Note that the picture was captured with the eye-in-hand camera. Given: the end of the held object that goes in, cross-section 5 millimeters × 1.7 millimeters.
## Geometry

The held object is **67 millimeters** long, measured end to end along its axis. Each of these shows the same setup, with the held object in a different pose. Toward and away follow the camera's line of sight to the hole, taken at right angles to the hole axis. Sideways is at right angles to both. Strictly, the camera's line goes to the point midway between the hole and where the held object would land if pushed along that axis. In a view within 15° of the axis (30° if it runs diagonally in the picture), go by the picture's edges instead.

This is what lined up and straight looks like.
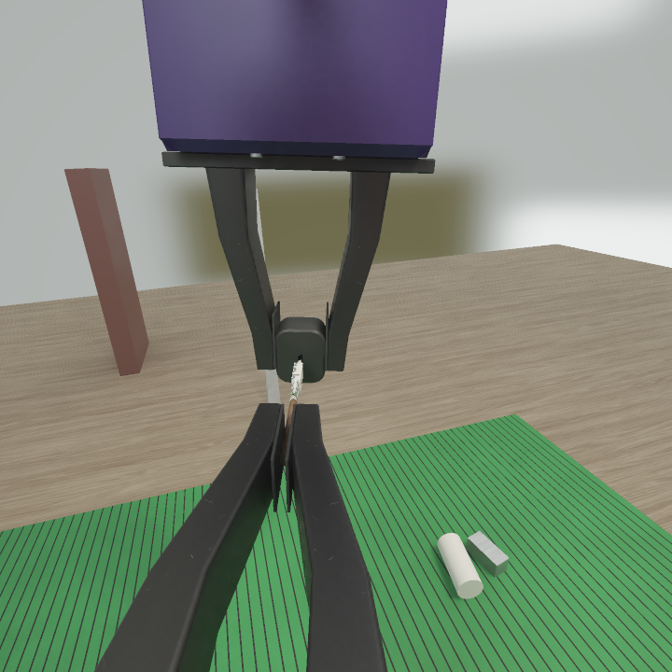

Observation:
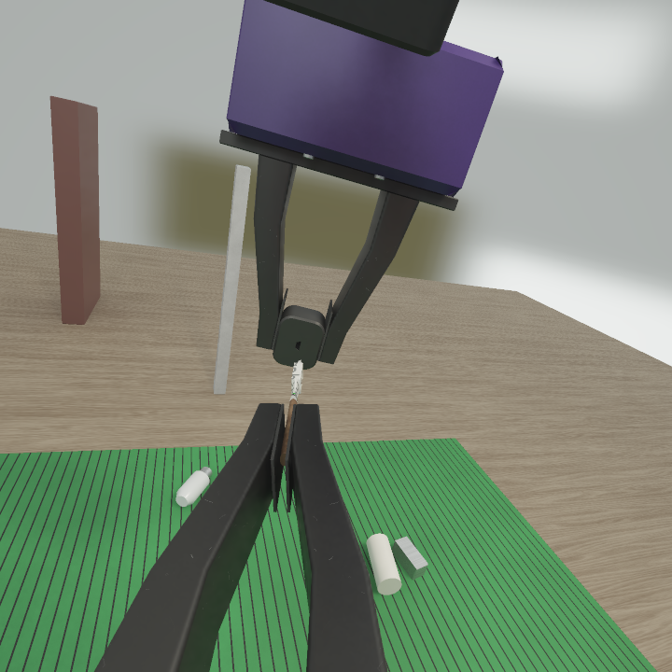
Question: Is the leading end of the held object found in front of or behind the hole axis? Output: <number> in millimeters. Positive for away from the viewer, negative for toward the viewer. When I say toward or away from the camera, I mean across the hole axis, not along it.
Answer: -3
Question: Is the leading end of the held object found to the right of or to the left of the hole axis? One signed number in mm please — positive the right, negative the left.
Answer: +2
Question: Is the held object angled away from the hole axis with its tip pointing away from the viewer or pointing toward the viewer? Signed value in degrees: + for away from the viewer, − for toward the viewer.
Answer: 0

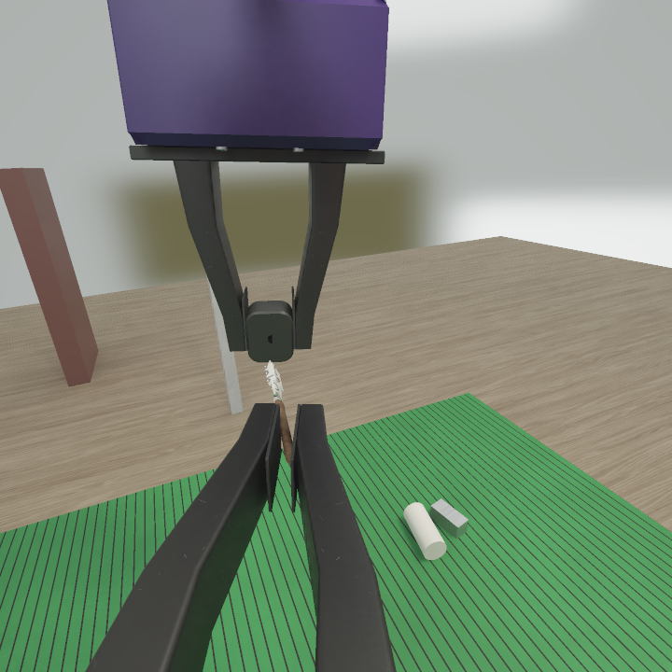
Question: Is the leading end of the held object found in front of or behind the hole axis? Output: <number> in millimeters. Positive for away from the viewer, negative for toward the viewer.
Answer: +1
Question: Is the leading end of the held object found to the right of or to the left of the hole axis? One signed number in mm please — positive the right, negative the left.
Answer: +1

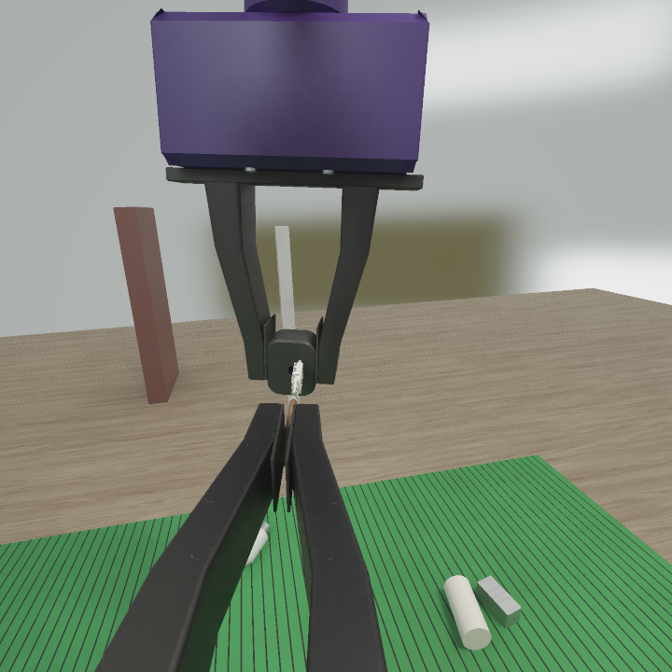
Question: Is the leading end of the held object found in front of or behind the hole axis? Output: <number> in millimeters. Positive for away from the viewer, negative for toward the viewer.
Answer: -7
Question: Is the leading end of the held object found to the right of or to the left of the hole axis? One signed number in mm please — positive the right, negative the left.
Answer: +3
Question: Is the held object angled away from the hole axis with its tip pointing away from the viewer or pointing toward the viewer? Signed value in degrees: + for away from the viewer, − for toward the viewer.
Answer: -3
